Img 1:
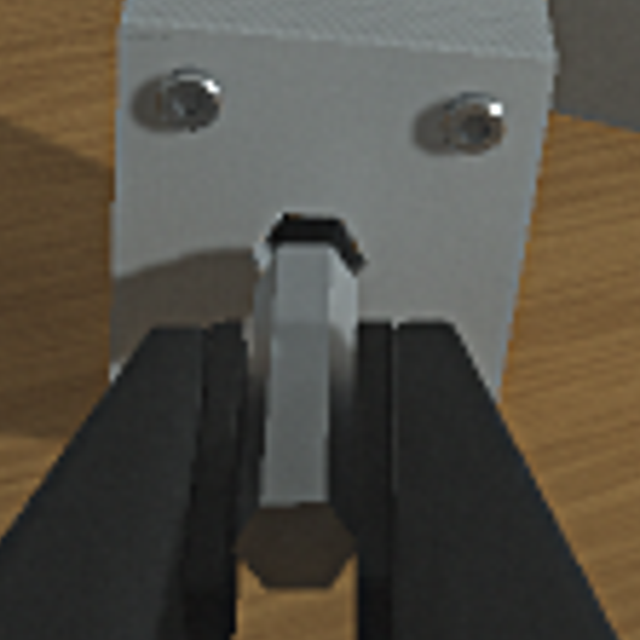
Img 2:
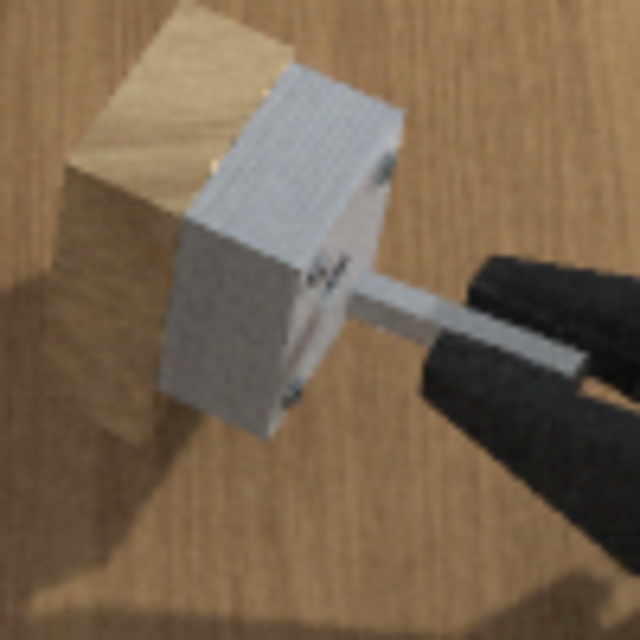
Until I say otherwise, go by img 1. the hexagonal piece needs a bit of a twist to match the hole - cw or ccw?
cw
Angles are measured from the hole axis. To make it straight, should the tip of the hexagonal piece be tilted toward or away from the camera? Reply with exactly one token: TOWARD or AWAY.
TOWARD
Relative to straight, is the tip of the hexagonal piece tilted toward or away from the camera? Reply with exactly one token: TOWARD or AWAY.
AWAY
